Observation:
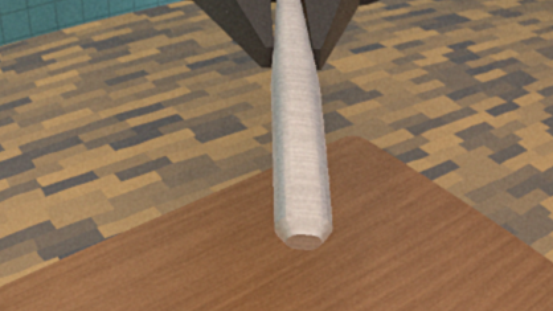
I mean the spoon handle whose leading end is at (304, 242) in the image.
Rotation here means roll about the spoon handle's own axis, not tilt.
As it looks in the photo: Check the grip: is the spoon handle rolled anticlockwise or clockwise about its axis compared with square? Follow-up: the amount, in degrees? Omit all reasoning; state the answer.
clockwise, 5 degrees
